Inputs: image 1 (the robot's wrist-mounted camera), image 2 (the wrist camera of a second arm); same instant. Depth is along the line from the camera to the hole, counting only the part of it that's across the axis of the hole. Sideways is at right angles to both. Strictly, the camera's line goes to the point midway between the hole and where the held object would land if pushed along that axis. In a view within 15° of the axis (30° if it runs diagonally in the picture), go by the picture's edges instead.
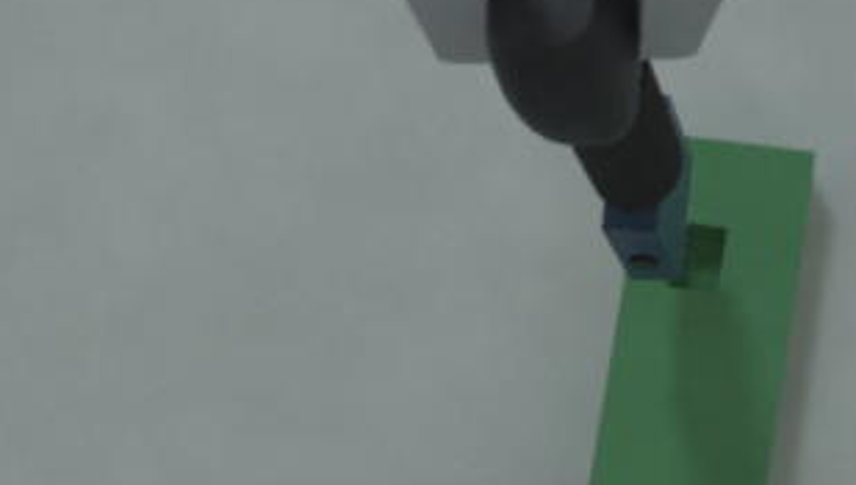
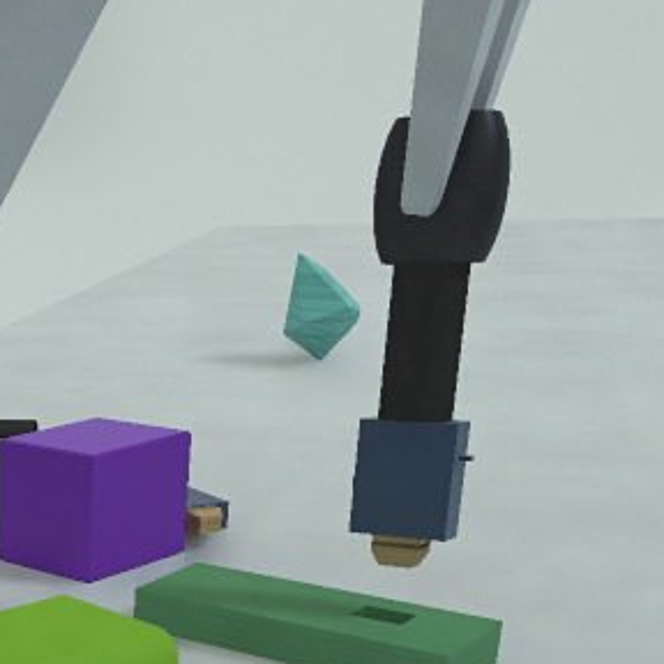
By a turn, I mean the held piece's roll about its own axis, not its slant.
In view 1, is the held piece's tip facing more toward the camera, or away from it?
away
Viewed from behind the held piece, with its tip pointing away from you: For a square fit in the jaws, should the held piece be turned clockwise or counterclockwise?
counterclockwise
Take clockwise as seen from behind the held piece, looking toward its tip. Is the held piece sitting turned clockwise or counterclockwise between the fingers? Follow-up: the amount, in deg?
clockwise, 7 deg
